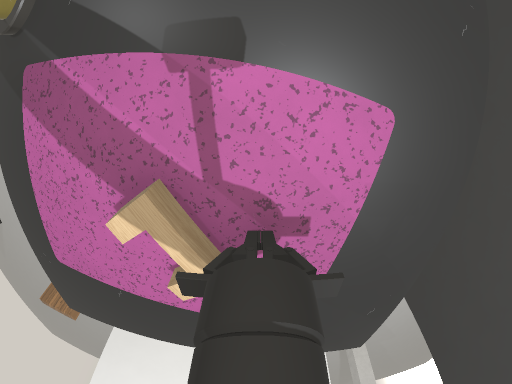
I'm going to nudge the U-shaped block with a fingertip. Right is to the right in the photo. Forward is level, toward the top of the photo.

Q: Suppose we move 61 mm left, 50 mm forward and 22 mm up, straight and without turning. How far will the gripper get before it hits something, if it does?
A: All the way

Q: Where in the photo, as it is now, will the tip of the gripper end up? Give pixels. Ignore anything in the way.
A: (177, 194)
